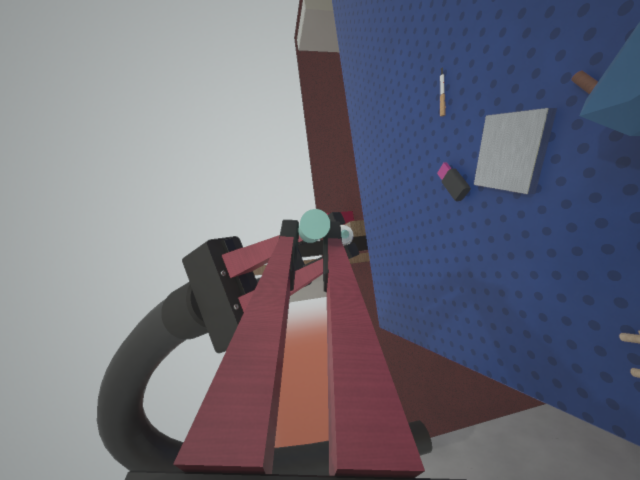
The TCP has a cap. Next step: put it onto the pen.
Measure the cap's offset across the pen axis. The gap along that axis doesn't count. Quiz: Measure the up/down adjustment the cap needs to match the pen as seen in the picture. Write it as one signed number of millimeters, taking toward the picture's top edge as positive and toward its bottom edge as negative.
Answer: -1.5 mm

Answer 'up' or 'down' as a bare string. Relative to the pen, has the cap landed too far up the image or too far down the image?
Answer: up

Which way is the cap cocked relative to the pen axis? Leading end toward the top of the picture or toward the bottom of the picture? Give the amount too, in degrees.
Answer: 0°

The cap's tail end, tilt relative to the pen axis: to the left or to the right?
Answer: Right

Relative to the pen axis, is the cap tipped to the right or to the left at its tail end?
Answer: Right

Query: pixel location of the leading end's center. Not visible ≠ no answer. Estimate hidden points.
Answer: [310, 230]

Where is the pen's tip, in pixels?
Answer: [346, 233]

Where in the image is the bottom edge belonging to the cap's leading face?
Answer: [310, 242]

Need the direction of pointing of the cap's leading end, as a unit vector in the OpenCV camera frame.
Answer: [-0.08, 0.06, 0.99]

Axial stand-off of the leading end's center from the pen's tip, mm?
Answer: Unclear from nearly end-on: probably 0 to 6 mm. A side view would help.

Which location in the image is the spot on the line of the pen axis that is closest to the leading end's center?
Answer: [346, 233]

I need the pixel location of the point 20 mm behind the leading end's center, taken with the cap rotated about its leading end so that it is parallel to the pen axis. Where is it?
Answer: [310, 227]

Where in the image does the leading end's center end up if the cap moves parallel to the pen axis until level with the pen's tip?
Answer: [310, 230]
